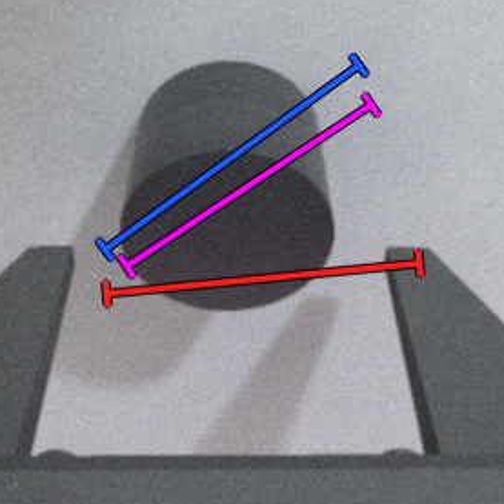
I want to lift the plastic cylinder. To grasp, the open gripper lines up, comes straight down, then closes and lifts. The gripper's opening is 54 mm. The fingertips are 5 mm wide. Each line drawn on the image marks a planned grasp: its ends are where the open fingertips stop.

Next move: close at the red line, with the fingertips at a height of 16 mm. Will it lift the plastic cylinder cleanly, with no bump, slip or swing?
No
